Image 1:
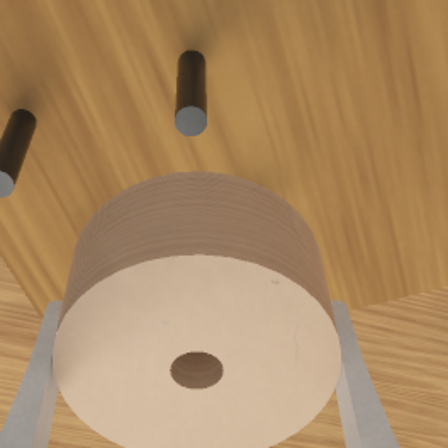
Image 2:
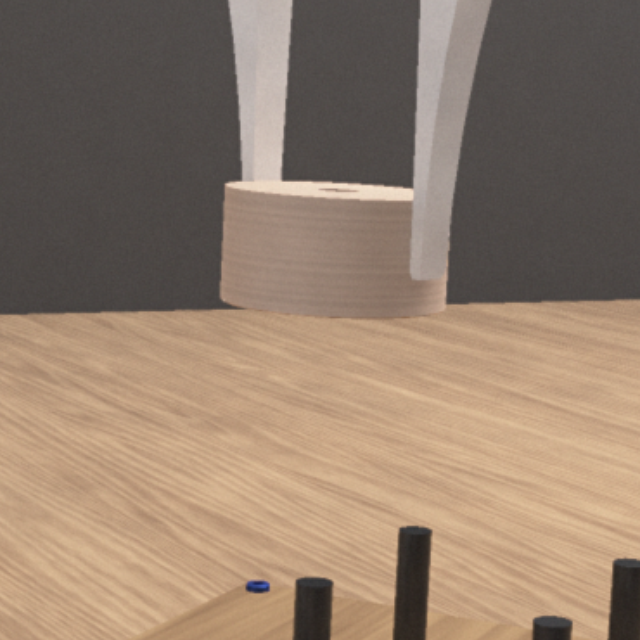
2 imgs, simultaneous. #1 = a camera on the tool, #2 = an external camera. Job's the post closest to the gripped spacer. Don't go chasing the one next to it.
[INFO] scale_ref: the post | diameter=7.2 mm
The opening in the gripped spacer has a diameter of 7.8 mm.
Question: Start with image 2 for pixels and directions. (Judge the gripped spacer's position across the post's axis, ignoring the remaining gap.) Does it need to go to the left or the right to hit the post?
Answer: left

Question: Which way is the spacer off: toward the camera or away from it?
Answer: Away from the camera, 3 mm.

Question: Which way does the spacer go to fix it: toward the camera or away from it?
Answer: Toward the camera, 3 mm.

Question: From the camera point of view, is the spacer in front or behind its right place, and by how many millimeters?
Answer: Behind, 3 mm
